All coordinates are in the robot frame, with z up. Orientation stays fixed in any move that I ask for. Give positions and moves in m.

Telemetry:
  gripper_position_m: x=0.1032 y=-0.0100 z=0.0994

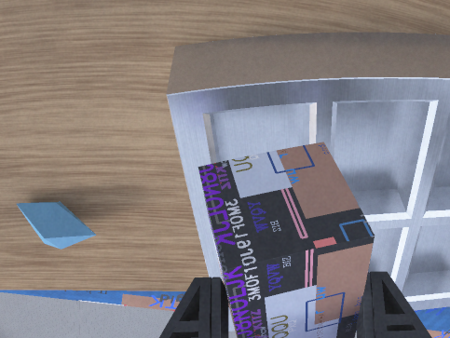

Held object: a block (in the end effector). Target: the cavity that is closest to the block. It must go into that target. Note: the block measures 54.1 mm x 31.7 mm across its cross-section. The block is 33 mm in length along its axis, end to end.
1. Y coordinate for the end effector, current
-0.0100

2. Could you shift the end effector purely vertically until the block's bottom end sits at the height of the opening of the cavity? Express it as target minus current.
x=0.0000 y=0.0000 z=-0.0394
